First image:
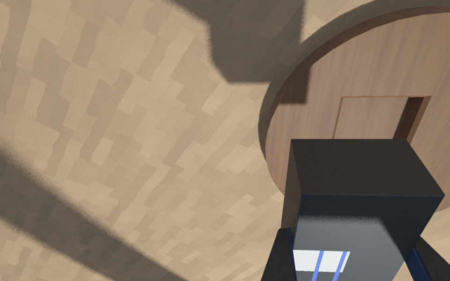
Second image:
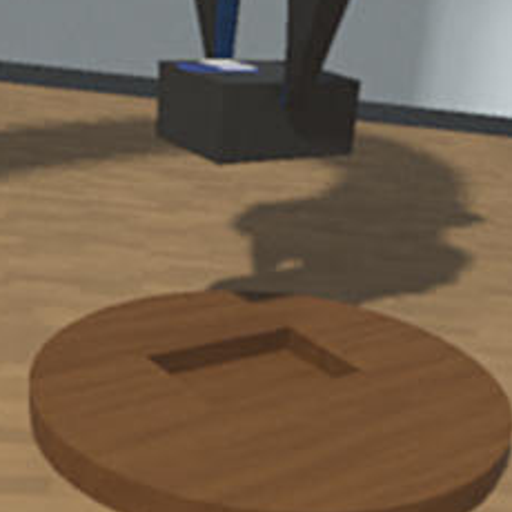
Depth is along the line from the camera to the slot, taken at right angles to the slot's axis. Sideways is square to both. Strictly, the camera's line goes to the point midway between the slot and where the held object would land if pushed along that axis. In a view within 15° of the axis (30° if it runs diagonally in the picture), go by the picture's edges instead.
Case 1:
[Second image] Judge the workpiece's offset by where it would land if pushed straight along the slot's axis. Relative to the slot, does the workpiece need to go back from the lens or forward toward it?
Forward toward the lens, 43 mm.
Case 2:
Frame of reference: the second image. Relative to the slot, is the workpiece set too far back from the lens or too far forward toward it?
Too far back from the lens, 43 mm.
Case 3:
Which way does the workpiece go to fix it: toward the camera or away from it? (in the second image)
Toward the camera, 43 mm.
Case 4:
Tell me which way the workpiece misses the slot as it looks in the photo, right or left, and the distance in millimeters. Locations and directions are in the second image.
Left, 7 millimeters
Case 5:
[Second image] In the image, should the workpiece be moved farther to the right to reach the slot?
Yes
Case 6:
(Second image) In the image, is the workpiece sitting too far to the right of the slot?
No
